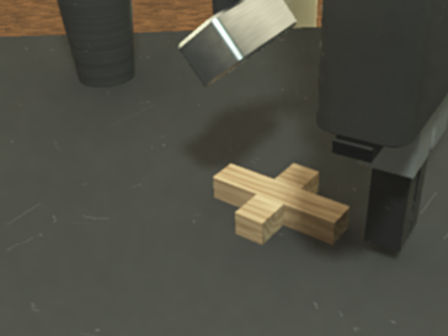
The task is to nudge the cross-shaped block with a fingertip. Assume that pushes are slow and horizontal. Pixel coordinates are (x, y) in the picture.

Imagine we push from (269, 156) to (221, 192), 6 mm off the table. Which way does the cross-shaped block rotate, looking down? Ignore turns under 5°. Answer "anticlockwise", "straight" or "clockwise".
anticlockwise

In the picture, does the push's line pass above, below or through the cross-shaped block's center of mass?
Above it
